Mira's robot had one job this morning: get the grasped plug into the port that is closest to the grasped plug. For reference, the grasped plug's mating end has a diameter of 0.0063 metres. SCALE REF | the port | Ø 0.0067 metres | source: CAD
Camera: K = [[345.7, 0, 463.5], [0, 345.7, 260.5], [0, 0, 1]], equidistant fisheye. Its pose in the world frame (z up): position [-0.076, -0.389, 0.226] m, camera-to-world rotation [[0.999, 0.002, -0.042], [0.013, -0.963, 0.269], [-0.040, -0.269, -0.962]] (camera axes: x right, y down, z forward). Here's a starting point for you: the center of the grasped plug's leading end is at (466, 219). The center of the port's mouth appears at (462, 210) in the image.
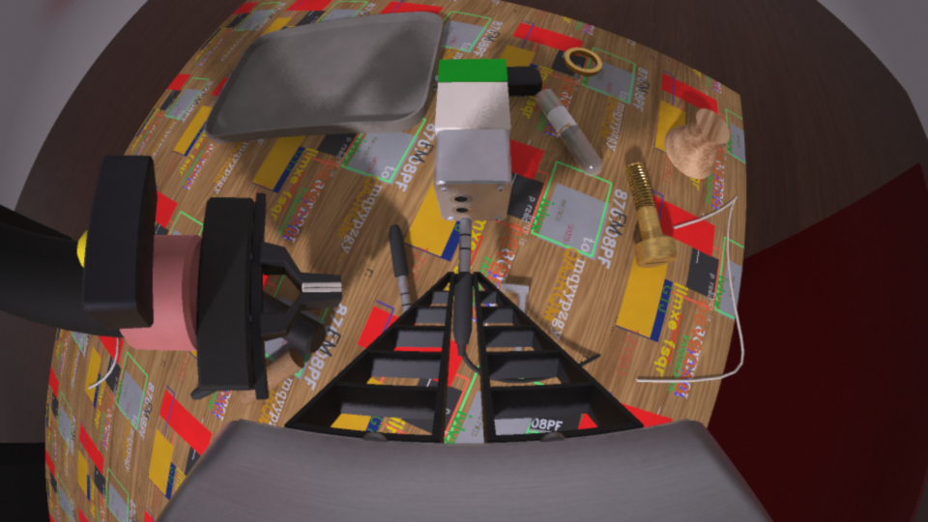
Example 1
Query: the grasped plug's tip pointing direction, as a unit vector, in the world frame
[0.02, 1.00, 0.08]

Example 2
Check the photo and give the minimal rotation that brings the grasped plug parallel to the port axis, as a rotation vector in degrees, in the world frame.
[-4, 0, 1]

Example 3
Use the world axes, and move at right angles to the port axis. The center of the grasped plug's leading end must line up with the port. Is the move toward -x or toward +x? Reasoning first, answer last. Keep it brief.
Move to the right ≈ -2.2 mm, along [1.00, 0.00, -0.04]
Move further from the camera ≈ 1.1 mm, along [-0.04, 0.00, -1.00]
x: -2.2 × 1.0 + 1.1 × -0.04 = -2.2 mm
Final answer: -x

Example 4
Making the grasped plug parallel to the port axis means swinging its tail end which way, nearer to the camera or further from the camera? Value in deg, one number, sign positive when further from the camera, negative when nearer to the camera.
-4

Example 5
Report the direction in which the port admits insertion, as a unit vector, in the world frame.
[0.00, 1.00, 0.00]

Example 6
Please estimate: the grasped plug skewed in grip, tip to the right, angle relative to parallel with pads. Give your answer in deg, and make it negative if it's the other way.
2

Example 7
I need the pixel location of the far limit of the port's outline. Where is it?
(462, 212)

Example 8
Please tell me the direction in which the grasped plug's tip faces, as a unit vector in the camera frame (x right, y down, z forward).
[0.03, -0.98, 0.19]

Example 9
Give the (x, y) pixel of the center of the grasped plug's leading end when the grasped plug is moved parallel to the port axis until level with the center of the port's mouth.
(466, 209)
